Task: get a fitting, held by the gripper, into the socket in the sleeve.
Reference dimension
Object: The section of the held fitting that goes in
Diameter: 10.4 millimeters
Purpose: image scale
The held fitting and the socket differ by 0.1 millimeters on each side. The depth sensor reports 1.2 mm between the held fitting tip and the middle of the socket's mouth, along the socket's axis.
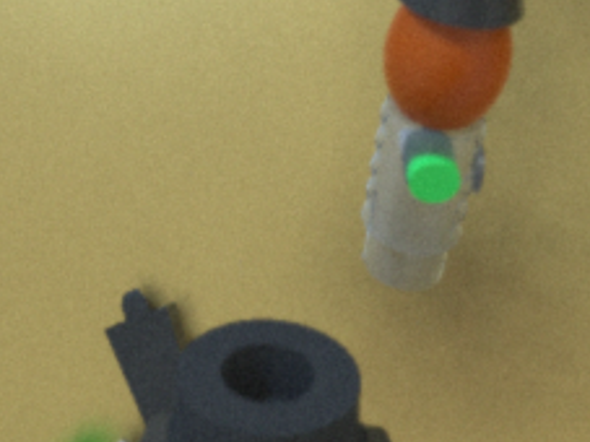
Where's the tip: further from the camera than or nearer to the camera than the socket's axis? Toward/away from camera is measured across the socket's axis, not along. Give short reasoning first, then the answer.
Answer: Tip at (401, 264), socket at (267, 372)
Gap along the axis ≈ 1.2 mm
Pushed straight in, it lands at (401, 272)
Its miss has a component of 110.2 px further from the camera
Scale that way ≈ 4.67 px/mm
Offset = 110.2 / 4.67 = 23.6 mm
So: Further
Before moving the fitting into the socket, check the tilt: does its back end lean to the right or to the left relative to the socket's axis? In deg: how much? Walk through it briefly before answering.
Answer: Tip at (401, 264)
30 mm back along its center line: (443, 71)
If it were straight, that would be at (413, 50)
The difference has a component of 27.1 px to the right
At about 8.44 px/mm, that's 27.1 / 8.44 = 3.2 mm
Its back end leans asin(3.2 / 30) = 6° that way, so its tip points to the left
So: Right, 6°
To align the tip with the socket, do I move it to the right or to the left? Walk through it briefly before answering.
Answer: Tip at (401, 264), socket at (267, 372)
Gap along the axis ≈ 1.2 mm
Pushed straight in, it lands at (401, 272)
Its miss has a component of 129.5 px to the right
Scale that way ≈ 8.24 px/mm
Offset = 129.5 / 8.24 = 15.7 mm
So: Left
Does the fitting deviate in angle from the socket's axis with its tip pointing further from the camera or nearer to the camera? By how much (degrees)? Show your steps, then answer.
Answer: If it were straight, the fitting would be seen about 60° from end-on
It's seen about 50° from end-on
Its back end leans 60 - 50 = 10° nearer to the camera, so its tip points further from the camera
So: Further, 10°
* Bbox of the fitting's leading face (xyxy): [364, 239, 439, 291]
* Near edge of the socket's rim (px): (263, 403)
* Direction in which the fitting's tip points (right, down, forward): [-0.06, 0.88, 0.46]
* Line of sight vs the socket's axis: 54°
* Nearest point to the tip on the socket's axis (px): (267, 363)
